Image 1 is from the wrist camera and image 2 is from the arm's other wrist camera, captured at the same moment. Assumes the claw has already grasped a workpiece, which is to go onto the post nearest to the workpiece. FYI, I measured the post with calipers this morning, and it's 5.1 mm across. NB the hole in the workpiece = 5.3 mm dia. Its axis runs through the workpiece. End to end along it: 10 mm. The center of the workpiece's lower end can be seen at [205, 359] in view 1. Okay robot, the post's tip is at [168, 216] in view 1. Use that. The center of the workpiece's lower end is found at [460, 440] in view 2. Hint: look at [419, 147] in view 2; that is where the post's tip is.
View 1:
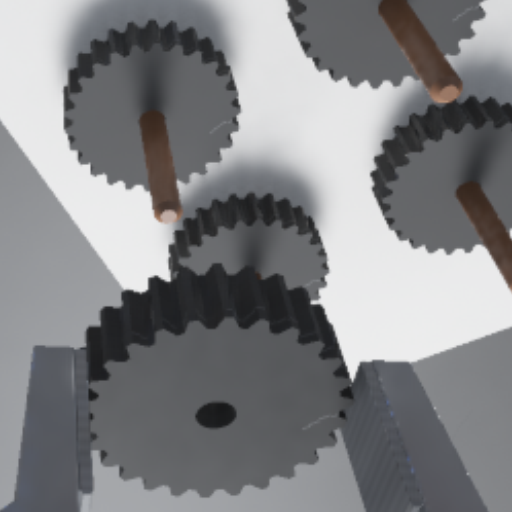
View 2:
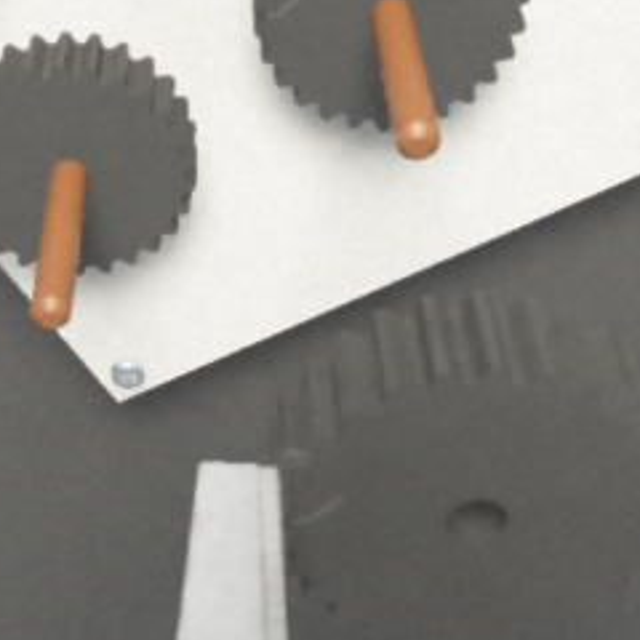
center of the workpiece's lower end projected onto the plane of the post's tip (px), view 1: [173, 189]
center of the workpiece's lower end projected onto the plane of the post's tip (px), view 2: [411, 191]
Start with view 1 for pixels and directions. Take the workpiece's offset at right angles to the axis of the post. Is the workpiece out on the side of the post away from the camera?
No
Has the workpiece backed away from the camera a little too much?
No
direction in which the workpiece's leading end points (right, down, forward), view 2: [0.00, -0.59, 0.81]
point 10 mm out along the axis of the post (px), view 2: [430, 200]
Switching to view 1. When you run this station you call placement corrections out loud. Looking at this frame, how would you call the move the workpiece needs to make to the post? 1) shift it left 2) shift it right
1
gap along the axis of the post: 38.9 mm
